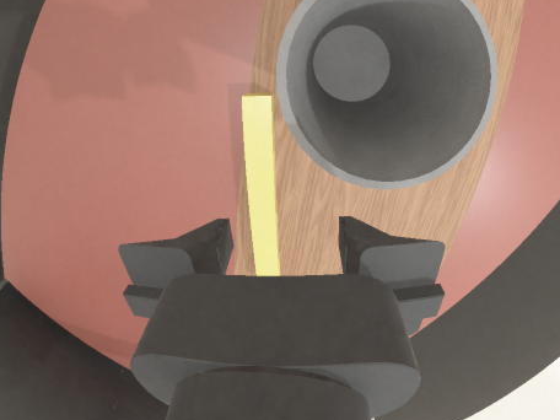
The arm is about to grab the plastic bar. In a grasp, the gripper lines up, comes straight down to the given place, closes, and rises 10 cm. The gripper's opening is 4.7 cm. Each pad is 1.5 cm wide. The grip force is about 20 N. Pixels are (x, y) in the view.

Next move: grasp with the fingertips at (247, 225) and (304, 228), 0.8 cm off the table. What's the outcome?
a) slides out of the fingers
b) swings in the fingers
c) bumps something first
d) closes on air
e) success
e
